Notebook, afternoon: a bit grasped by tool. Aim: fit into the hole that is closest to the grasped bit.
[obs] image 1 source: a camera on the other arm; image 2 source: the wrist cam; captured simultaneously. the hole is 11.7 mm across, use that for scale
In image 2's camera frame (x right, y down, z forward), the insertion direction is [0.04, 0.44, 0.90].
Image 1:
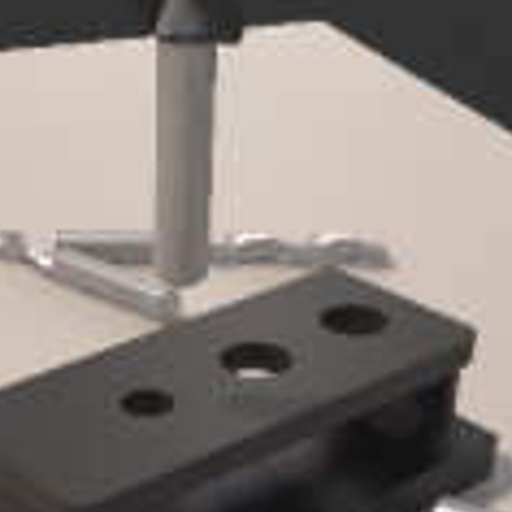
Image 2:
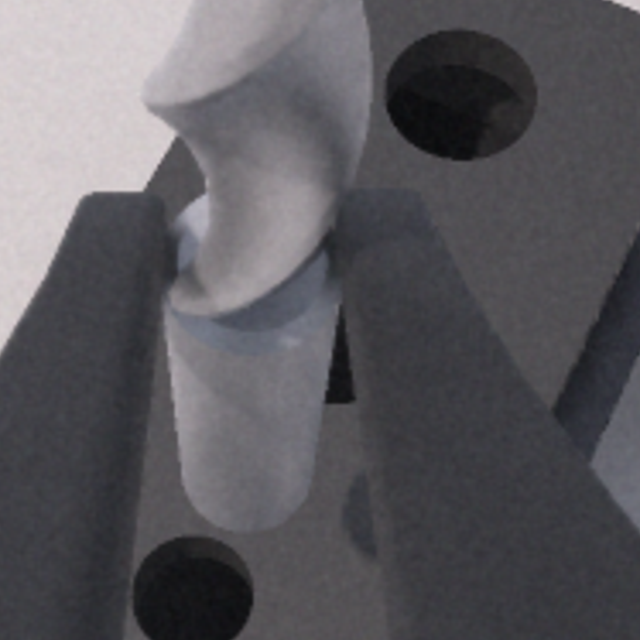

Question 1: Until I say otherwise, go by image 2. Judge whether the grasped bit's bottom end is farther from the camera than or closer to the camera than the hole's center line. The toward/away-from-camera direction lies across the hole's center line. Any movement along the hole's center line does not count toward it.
Farther
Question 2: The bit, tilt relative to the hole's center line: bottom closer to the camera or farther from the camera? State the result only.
Farther
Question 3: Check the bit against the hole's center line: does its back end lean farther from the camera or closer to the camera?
Closer
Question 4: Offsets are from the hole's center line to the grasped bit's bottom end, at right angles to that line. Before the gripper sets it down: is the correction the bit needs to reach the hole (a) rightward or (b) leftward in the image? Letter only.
b
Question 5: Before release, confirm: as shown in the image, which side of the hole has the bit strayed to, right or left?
Right
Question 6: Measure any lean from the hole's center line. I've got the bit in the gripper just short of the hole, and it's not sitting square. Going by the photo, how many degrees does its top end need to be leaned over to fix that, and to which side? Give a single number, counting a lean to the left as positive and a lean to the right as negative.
2°
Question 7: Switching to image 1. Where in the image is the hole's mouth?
(147, 402)
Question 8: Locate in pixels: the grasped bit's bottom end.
(181, 276)
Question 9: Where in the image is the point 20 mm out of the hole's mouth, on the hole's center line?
(147, 315)
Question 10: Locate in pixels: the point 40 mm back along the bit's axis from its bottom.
(185, 76)
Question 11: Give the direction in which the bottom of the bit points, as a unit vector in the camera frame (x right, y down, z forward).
[0.03, 0.78, 0.62]
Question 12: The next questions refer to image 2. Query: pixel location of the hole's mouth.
(192, 594)
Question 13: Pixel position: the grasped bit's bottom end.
(246, 471)
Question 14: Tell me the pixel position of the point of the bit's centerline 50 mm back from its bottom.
(252, 249)
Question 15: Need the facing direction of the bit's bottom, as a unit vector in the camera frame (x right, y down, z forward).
[-0.01, 0.36, 0.93]
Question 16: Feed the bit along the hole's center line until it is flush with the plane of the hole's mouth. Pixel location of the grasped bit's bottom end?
(258, 571)
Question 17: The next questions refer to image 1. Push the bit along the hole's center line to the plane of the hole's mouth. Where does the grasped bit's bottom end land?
(179, 404)
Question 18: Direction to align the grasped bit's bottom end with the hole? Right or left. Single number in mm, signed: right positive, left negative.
-6.6
